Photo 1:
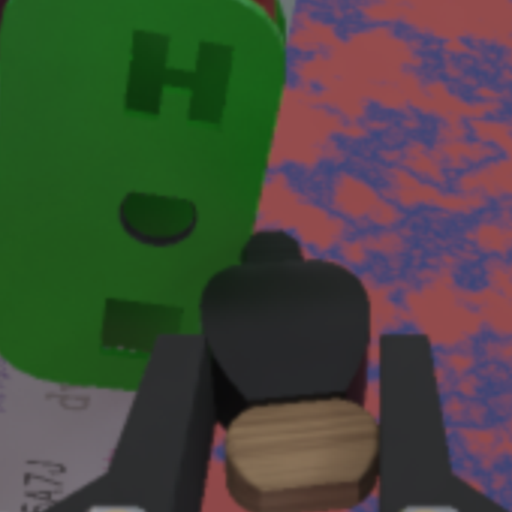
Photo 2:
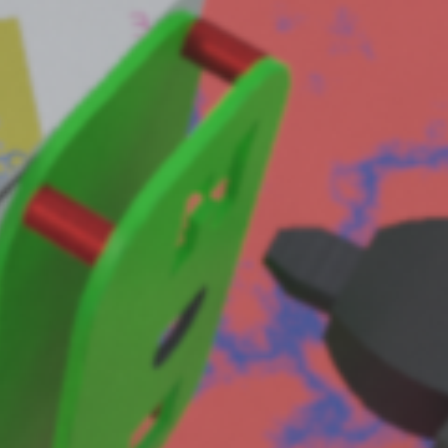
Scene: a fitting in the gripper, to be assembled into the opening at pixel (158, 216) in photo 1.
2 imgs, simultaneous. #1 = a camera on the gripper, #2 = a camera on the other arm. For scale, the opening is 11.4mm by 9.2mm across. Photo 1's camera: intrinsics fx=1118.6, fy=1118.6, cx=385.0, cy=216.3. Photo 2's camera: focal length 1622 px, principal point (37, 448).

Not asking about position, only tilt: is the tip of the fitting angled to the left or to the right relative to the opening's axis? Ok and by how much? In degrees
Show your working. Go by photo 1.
Tip at (268, 237)
50 mm back along its center line: (307, 481)
If it were straight, that would be at (267, 478)
The difference has a component of 40.3 px to the right
At about 7.9 px/mm, that's 40.3 / 7.9 = 5.1 mm
Its back end leans asin(5.1 / 50) = 6° that way, so its tip points to the left
So: 6 degrees left
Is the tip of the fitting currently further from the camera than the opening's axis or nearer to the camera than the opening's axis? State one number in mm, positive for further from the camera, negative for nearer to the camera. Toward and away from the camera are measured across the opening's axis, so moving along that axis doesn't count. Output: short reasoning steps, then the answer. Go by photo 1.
Photo 1: tip at (268, 237), opening at (158, 216)
Photo 2: tip at (270, 245), opening at (179, 327)
Let g be the gap along the axis, d the offset away from photo 1's camera, and s the offset to the right in photo 1
s ≈ 17.8 mm
In photo 1 it looks 1.1 mm out along the axis: 0.6 g + 0.8 d - 0.07 s = 1.1
In photo 2 it looks 4.5 mm out along the axis: 0.98 g + 0.18 d + 0.1 s = 4.5
Solving: g = 2.6 mm, d = 1.0 mm
So: 1.0
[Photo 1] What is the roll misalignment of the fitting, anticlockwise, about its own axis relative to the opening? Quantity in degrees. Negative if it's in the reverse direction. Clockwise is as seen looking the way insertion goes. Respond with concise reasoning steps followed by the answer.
Across its tip, its midline runs from (252, 238) to (284, 236)
Matched to the opening, that would run from (252, 236) to (284, 238)
So it's rolled about 11° anticlockwise
So: 11
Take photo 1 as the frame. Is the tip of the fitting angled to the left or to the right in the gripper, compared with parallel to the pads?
Left
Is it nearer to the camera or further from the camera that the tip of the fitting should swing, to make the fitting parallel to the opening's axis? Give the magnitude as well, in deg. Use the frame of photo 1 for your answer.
1 degree further
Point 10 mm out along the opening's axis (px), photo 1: (152, 254)
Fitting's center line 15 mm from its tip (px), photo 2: (374, 295)
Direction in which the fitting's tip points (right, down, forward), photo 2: [-0.87, -0.46, 0.18]
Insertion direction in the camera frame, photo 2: [-0.82, -0.53, 0.24]
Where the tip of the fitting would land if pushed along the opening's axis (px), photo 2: (253, 235)
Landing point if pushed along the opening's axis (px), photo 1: (268, 227)
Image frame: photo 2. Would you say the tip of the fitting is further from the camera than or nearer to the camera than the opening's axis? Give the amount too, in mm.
9.9 mm further
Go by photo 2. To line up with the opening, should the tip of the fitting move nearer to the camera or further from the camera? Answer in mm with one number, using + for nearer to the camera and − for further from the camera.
9.9
